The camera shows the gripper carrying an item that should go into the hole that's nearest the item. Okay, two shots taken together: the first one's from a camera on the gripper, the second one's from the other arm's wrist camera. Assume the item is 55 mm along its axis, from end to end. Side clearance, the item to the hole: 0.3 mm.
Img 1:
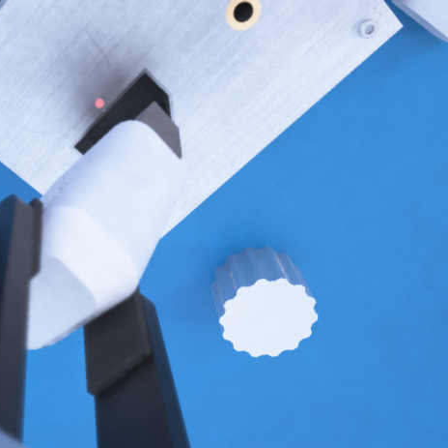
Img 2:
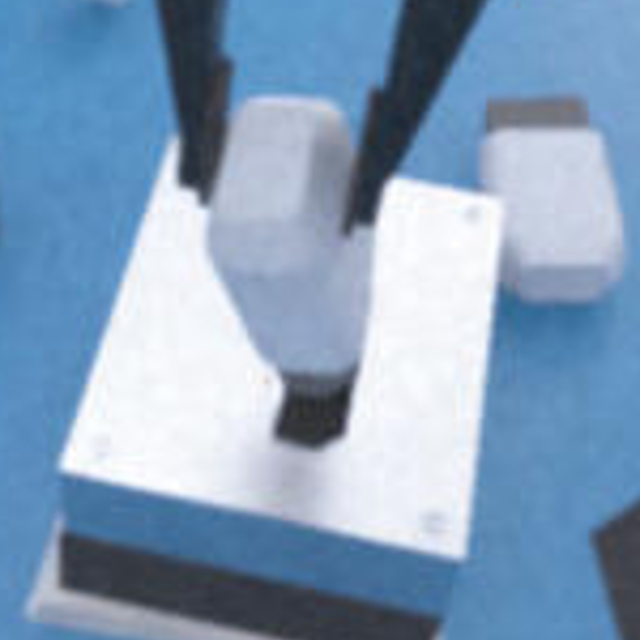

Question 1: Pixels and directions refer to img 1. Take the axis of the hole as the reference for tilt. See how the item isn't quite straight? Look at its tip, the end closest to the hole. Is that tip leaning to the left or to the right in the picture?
Right

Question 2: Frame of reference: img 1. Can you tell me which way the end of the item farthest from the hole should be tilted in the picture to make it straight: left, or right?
Right

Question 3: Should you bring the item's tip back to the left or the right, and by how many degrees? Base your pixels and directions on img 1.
The left, 21.1°
